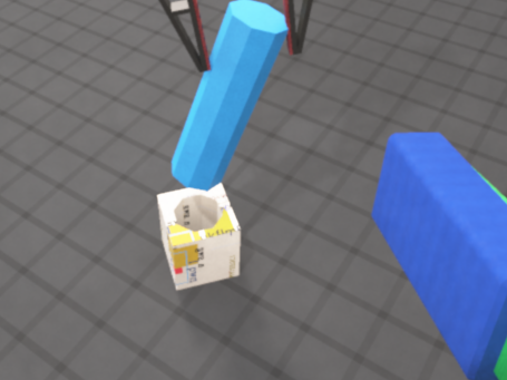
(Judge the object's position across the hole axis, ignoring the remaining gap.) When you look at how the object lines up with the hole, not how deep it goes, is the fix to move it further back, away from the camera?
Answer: Yes
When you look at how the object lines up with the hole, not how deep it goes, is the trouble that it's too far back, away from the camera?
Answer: No
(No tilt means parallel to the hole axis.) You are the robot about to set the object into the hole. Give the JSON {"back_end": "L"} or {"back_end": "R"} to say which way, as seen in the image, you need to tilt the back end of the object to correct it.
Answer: {"back_end": "L"}
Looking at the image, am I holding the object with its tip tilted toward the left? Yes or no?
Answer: Yes
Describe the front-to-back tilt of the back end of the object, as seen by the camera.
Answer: Leaning away from the camera
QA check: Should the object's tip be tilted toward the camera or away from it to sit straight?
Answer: The tip should be tilted 3° away from the camera.
